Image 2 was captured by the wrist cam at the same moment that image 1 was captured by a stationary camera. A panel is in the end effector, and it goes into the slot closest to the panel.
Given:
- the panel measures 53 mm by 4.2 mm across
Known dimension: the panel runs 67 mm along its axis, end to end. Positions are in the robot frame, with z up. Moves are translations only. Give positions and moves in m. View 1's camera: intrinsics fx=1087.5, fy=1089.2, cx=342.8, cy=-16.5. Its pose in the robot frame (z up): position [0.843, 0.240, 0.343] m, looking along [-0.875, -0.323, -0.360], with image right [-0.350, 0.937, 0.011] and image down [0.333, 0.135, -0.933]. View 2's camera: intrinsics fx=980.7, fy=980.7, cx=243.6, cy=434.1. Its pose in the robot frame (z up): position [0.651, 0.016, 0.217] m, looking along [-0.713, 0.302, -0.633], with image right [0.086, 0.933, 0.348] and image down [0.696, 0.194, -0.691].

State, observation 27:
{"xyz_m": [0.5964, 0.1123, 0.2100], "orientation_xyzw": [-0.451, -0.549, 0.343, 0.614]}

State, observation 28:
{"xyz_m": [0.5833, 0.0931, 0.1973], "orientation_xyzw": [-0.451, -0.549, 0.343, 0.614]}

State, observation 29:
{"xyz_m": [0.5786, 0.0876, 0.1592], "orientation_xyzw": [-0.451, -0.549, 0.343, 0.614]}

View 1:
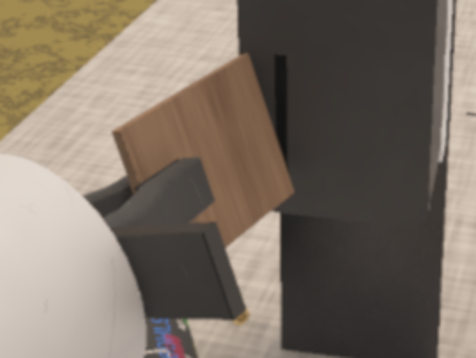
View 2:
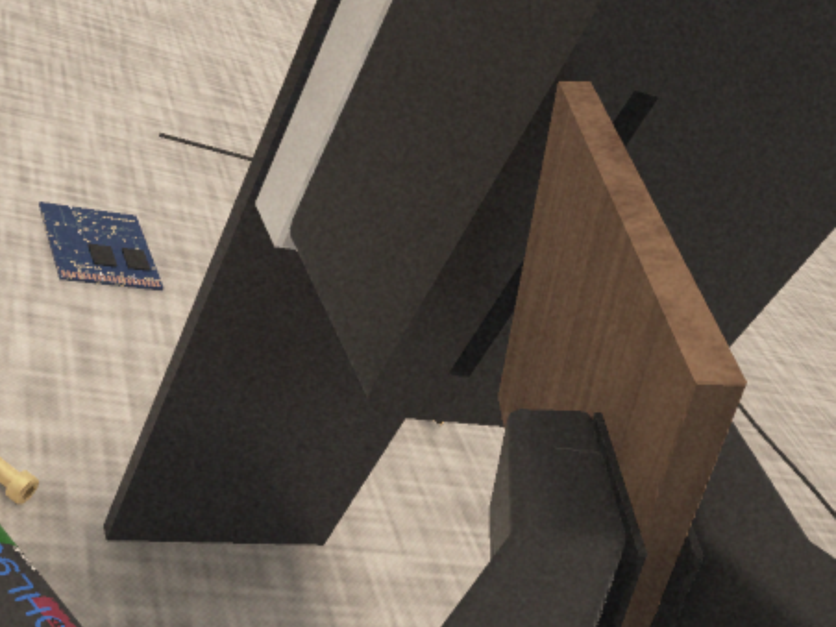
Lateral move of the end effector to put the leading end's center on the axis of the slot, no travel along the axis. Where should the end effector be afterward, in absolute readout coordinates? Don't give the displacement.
[0.5779, 0.0916, 0.1579]
